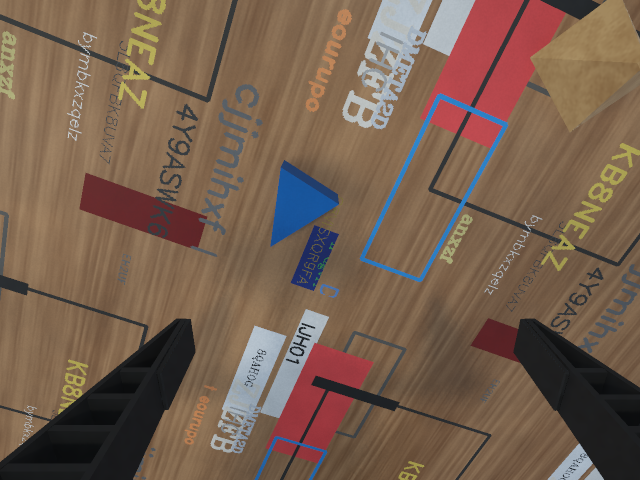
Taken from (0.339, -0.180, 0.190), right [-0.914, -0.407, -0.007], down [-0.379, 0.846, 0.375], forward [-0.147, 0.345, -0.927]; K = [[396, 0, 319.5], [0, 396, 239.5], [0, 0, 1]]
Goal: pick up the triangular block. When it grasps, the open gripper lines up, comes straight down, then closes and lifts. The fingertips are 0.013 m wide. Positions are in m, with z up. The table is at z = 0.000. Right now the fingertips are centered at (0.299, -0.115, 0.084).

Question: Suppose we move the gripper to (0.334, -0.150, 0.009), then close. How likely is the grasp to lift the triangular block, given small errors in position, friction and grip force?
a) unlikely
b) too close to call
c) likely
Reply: b

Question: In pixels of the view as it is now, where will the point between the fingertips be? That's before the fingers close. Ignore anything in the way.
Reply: (304, 151)

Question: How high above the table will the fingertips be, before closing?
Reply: 0.009 m

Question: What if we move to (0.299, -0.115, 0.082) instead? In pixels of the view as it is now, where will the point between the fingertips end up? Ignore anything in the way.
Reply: (353, 331)

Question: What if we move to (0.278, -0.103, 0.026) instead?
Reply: (373, 296)

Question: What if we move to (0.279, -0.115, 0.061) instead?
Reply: (396, 317)

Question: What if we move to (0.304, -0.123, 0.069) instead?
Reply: (347, 287)

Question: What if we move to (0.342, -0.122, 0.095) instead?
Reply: (224, 285)

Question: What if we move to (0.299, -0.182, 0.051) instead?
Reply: (433, 126)

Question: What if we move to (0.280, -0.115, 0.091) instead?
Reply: (410, 369)

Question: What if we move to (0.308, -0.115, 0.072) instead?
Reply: (327, 304)
